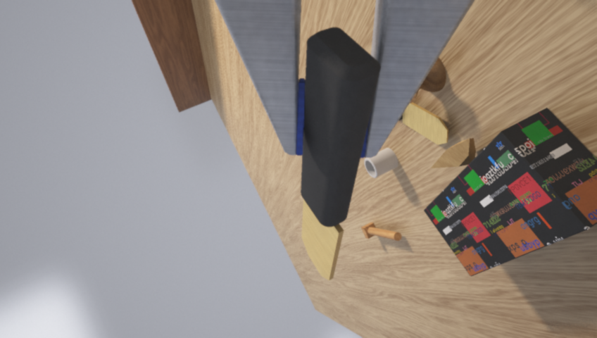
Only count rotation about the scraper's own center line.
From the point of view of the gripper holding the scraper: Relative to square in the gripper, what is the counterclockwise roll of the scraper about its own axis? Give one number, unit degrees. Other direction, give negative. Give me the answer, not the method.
31
